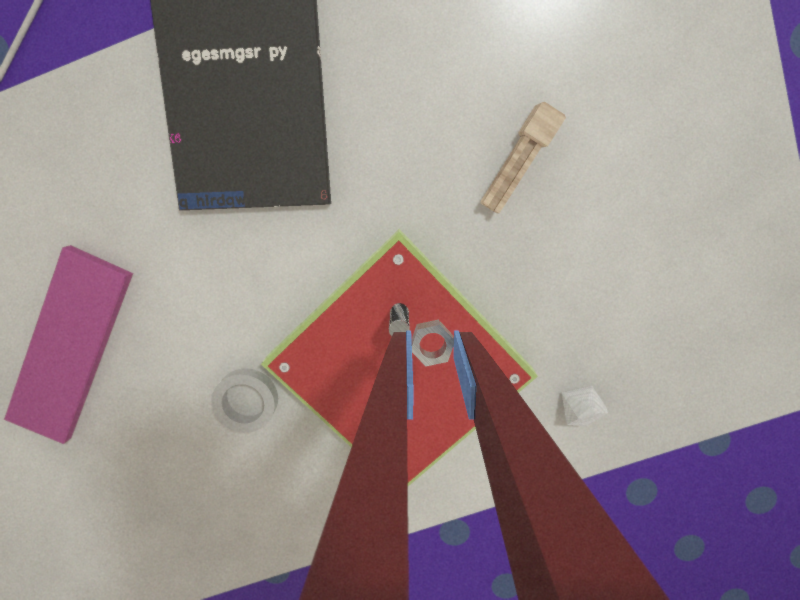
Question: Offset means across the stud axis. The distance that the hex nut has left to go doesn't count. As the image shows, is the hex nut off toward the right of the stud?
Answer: Yes

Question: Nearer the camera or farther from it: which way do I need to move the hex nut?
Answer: Farther from it.

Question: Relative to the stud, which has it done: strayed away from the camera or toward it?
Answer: toward

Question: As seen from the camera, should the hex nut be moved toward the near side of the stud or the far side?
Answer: far
